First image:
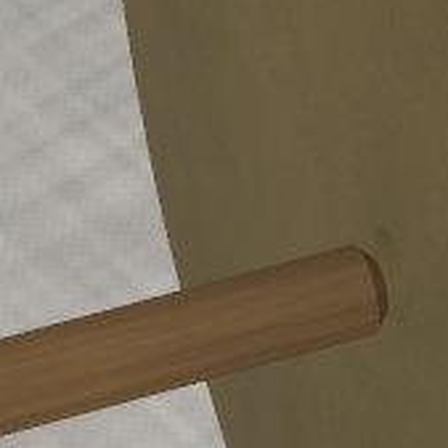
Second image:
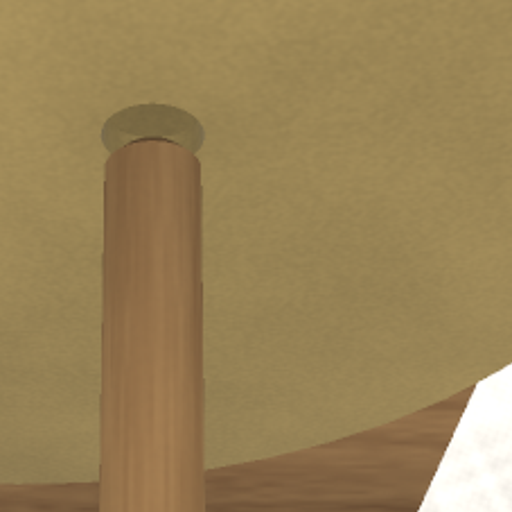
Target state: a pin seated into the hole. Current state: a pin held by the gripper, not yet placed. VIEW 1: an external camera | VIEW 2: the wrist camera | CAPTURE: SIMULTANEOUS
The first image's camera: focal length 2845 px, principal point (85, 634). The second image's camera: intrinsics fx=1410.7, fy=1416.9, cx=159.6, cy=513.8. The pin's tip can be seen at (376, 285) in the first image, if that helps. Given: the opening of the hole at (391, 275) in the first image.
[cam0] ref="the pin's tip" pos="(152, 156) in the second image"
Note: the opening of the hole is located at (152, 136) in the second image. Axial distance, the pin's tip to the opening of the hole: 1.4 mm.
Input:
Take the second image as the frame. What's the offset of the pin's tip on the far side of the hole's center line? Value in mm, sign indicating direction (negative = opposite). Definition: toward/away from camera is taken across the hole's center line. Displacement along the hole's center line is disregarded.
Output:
0.9
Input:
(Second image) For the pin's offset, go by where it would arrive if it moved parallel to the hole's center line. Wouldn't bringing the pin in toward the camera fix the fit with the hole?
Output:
Yes
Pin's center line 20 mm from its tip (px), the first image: (174, 340)
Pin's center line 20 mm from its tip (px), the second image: (152, 355)
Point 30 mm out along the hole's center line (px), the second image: (151, 441)
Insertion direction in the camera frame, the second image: [0.00, -0.93, 0.36]
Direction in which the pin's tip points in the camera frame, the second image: [0.00, -0.94, 0.35]
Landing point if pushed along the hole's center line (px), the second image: (152, 142)
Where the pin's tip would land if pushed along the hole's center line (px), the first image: (391, 282)
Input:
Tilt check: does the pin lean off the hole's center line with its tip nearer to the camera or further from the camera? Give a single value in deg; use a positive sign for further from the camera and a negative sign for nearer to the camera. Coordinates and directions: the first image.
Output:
-1
